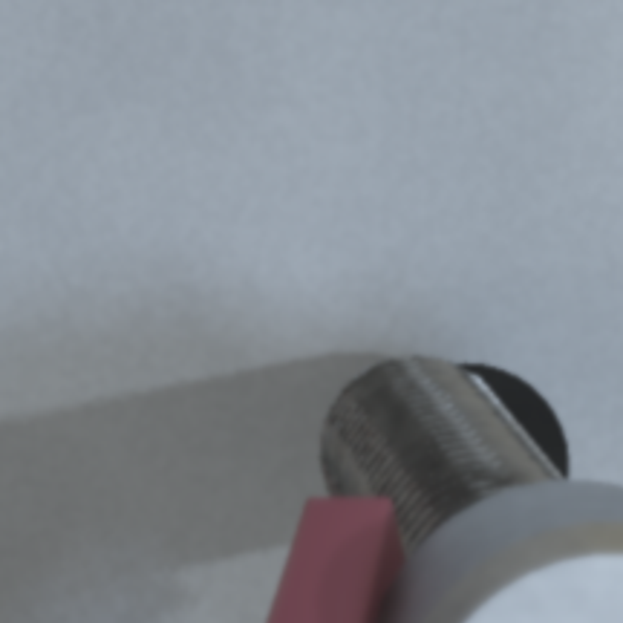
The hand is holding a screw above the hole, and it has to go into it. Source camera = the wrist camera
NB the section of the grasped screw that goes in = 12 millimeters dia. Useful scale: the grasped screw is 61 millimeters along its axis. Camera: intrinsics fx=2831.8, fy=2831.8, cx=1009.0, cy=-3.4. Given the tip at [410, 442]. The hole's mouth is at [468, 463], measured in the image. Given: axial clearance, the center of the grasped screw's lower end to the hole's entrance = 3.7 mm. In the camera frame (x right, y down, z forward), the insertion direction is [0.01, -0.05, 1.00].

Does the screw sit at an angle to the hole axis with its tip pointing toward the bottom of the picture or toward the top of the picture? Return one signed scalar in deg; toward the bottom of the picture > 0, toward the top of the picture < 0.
-1

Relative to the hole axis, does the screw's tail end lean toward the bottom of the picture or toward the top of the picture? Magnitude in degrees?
down, 1°

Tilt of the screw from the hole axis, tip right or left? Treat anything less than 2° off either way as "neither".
left

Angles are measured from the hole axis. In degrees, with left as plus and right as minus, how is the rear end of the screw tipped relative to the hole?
-20°

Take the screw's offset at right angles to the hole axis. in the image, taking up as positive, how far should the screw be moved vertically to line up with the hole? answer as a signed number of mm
-2 mm

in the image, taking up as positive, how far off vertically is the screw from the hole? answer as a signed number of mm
+2 mm

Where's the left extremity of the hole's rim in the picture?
[367, 462]

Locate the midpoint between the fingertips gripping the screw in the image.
[603, 599]

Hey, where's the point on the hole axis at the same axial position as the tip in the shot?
[456, 475]

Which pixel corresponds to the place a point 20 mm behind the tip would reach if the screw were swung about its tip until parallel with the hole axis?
[331, 515]

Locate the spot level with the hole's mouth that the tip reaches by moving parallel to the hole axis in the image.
[422, 430]
